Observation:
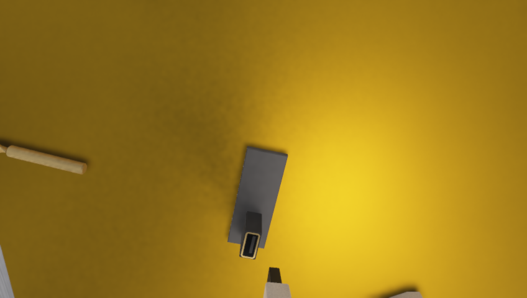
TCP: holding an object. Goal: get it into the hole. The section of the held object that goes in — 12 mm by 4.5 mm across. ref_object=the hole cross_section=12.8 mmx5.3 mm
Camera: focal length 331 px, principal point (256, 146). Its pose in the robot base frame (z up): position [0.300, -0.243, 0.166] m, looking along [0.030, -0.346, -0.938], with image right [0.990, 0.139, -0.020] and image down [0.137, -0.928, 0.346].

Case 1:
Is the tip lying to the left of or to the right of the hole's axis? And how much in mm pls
right, 10 mm
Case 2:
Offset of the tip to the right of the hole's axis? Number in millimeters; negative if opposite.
10
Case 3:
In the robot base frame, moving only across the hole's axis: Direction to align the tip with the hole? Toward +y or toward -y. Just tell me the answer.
+y
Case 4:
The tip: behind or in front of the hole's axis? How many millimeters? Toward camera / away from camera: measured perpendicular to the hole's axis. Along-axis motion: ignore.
behind, 8 mm
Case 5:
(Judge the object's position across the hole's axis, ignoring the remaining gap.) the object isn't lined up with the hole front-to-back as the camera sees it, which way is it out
back, away from the camera
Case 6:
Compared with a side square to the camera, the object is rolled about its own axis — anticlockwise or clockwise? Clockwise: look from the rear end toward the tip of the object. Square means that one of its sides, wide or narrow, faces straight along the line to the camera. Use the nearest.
clockwise
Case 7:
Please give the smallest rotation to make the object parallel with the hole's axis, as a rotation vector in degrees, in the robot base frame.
[7, -2, 0]
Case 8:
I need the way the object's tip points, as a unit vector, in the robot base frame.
[-0.04, -0.13, -0.99]
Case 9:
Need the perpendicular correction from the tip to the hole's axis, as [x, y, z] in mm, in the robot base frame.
[-11.0, 6.4, 0.0]
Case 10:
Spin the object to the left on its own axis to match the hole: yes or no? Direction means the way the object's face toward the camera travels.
no
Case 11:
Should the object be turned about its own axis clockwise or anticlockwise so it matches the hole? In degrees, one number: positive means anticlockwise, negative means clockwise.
-4
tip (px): (272, 279)
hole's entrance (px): (250, 245)
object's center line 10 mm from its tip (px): (274, 294)
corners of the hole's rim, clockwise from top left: (247, 233), (258, 235), (253, 257), (242, 255)
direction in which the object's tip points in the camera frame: [-0.04, -0.23, 0.97]
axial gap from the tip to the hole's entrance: 13 mm
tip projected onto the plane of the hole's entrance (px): (271, 259)
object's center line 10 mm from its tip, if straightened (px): (272, 297)
